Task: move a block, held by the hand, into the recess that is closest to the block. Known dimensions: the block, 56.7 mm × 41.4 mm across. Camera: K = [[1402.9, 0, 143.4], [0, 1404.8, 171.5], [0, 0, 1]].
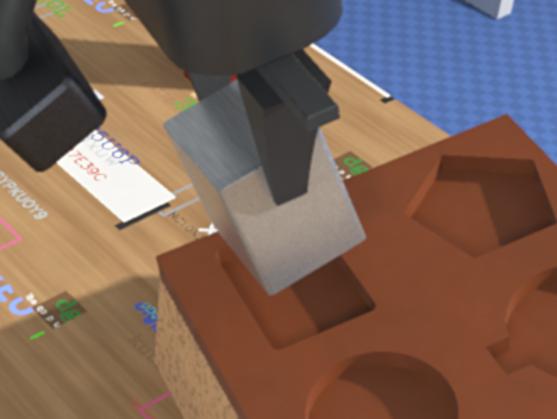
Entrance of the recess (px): [293, 279]
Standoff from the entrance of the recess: 26.9 mm
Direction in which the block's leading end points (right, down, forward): [0.39, 0.74, 0.54]
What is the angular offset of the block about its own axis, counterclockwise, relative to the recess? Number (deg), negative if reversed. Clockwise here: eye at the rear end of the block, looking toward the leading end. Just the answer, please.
2
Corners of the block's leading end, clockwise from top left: [211, 223], [301, 169], [368, 238], [270, 297]
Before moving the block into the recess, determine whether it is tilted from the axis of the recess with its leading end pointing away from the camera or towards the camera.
Towards
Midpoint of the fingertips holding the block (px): [251, 148]
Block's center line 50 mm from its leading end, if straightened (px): [271, 132]
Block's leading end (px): [286, 230]
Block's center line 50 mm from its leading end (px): [239, 128]
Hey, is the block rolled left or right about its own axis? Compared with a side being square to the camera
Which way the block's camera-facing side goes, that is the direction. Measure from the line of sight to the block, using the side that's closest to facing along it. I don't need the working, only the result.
Right
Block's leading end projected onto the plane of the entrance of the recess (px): [293, 278]
